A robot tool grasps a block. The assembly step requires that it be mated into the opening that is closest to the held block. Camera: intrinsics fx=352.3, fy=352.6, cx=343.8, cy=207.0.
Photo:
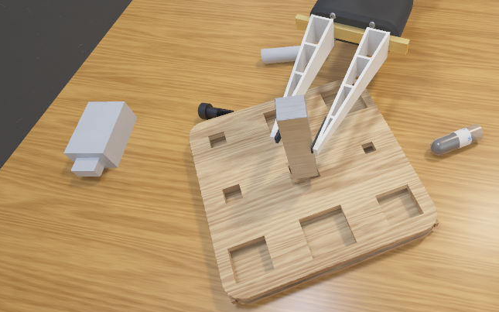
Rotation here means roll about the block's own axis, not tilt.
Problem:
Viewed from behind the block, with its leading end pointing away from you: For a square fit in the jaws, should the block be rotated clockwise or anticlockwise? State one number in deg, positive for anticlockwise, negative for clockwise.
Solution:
-28
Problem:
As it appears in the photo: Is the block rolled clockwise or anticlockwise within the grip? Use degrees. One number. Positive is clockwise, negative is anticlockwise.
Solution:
-28
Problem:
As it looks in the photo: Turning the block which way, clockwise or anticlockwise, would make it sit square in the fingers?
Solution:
Clockwise
